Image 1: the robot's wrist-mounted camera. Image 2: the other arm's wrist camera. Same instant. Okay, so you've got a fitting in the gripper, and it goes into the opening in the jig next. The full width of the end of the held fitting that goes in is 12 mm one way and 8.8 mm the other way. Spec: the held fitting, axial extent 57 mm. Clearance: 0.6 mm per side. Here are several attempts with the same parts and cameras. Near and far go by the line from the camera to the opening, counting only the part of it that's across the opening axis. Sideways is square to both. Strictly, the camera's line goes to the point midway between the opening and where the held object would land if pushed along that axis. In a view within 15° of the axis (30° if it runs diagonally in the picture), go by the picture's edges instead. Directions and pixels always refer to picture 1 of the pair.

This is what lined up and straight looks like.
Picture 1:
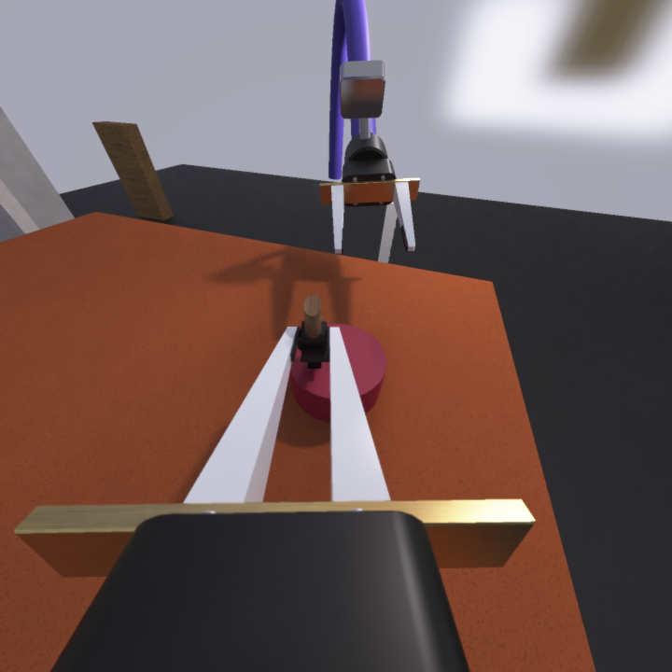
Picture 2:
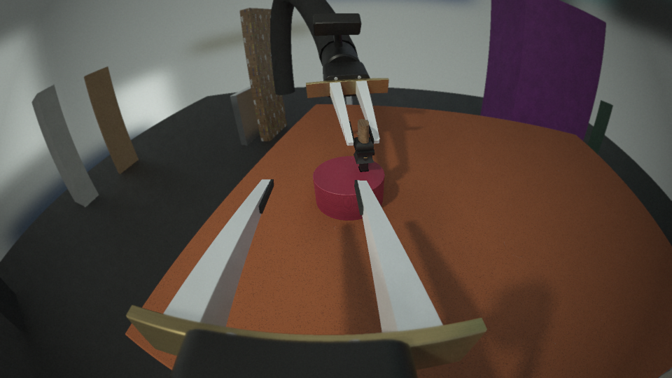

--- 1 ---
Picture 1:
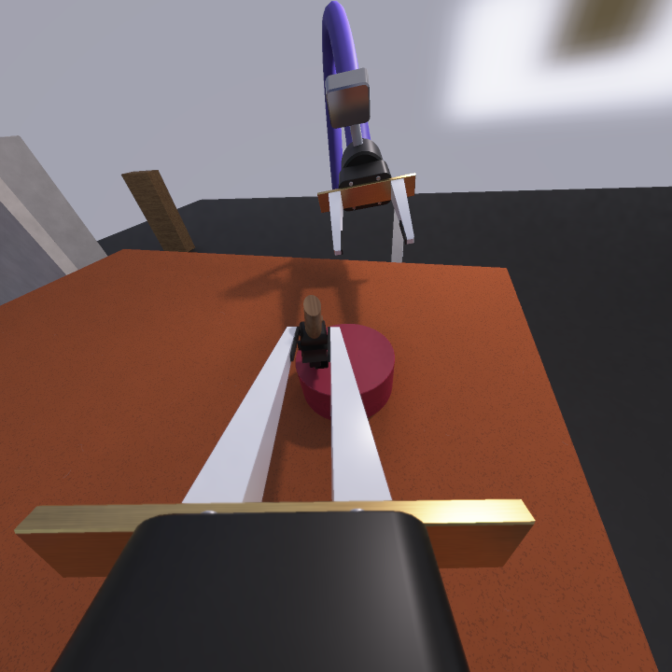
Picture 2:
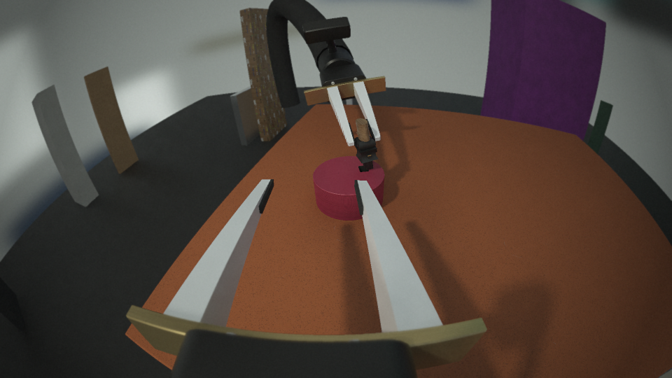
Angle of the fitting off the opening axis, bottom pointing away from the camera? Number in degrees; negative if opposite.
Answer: 3.9
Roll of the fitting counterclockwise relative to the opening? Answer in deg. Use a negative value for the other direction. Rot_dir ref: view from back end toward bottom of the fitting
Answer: 8.2
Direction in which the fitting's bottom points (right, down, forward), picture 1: [-0.03, 0.72, 0.70]

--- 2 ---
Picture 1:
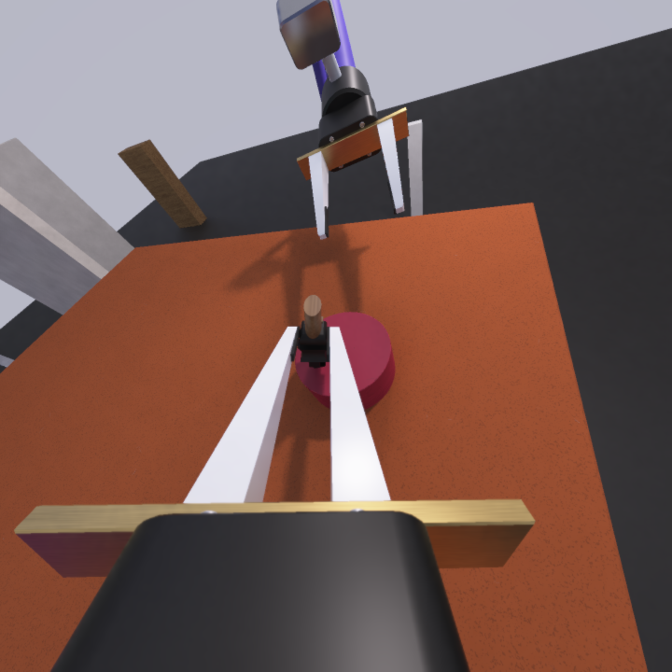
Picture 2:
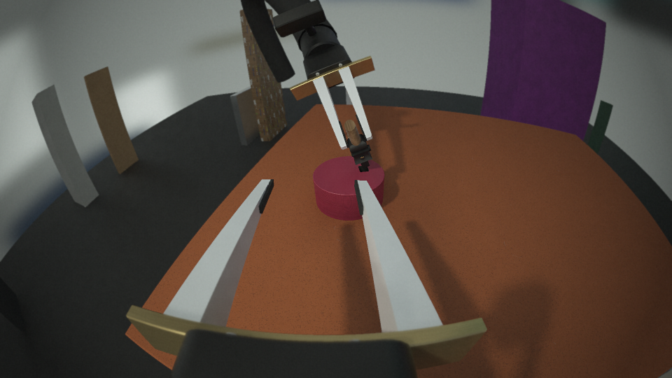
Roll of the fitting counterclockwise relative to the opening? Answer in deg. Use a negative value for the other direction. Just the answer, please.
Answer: 0.0
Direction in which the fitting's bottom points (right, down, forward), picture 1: [-0.03, 0.72, 0.70]

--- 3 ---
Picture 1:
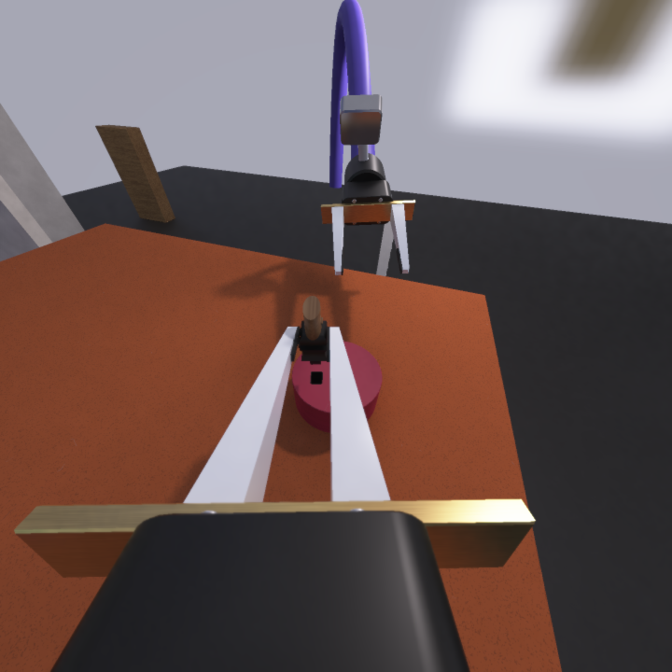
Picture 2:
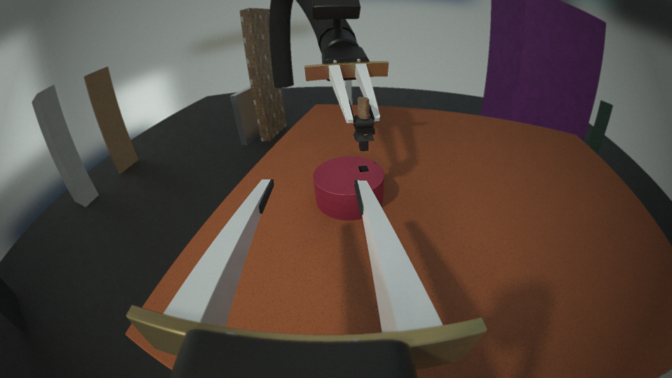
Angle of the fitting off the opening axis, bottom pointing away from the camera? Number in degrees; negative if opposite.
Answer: 5.1
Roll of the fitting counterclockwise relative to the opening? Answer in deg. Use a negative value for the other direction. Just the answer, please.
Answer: 0.1
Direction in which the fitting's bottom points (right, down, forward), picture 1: [-0.01, 0.65, 0.76]

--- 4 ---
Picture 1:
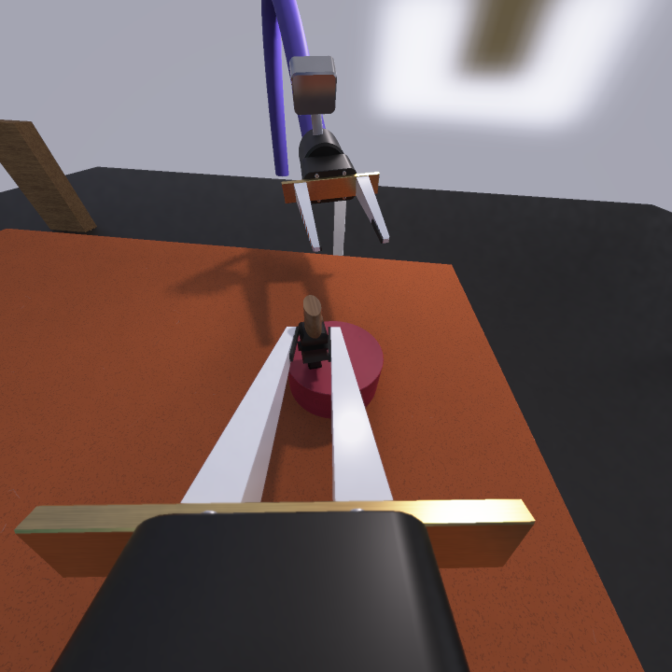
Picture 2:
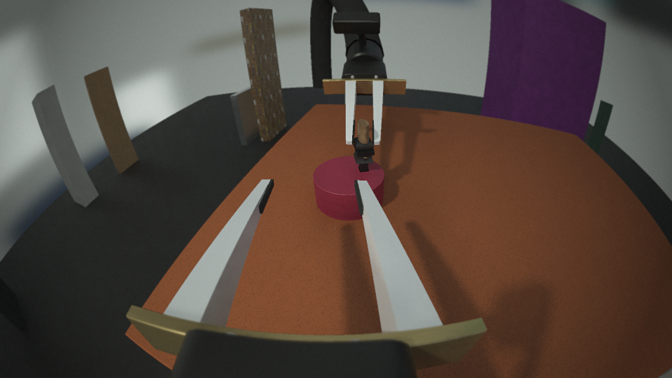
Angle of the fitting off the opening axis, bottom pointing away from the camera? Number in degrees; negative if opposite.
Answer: -0.4
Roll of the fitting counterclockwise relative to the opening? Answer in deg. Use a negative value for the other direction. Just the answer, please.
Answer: 0.0
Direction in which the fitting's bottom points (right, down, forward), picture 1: [-0.03, 0.72, 0.70]

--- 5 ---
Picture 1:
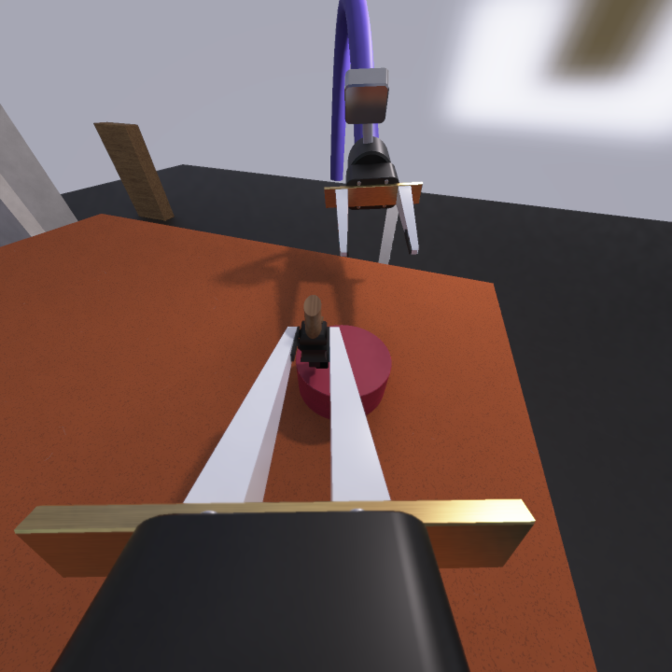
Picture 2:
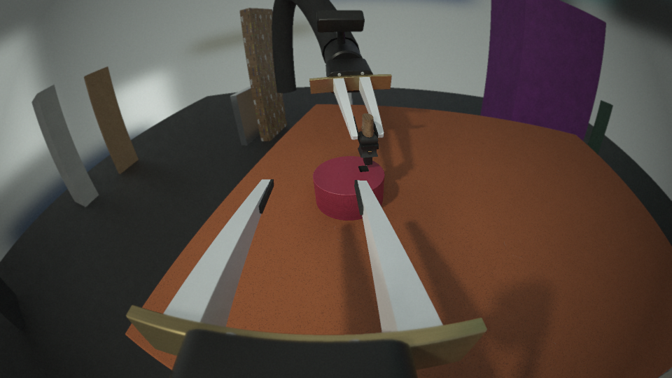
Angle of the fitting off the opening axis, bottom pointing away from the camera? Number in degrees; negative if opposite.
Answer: 0.0
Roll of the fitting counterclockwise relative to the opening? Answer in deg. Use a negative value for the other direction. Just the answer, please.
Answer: 0.0
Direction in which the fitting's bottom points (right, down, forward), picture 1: [-0.03, 0.72, 0.70]
